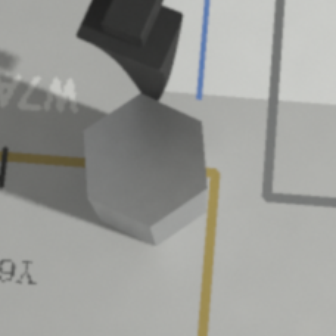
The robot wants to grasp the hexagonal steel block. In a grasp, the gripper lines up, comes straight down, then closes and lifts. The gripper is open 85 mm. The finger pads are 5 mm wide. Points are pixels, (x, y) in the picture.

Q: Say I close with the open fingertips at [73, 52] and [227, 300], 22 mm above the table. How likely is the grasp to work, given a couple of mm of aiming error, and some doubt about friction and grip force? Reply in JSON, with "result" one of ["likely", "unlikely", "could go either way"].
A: {"result": "likely"}
